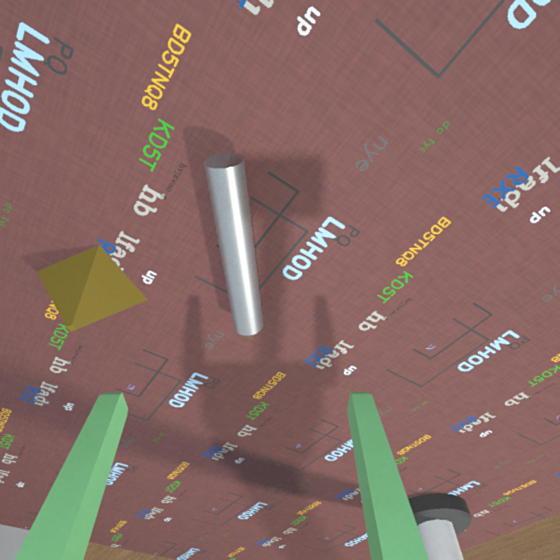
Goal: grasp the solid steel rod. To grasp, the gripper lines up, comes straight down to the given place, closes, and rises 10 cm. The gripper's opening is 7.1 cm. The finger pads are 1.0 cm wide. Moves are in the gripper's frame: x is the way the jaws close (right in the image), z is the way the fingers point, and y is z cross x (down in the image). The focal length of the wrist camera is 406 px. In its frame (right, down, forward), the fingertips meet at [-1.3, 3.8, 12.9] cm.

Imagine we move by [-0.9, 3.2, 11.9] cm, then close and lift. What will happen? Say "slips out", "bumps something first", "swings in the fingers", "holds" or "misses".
slips out

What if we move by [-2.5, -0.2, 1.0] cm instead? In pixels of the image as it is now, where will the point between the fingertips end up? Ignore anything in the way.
[164, 371]

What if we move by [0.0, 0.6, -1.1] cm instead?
[236, 441]

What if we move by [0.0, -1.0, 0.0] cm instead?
[236, 380]

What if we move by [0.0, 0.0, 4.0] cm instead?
[244, 313]

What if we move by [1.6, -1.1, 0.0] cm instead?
[289, 378]

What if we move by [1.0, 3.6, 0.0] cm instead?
[268, 457]

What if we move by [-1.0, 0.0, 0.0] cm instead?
[205, 400]

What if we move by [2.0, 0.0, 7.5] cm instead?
[292, 261]
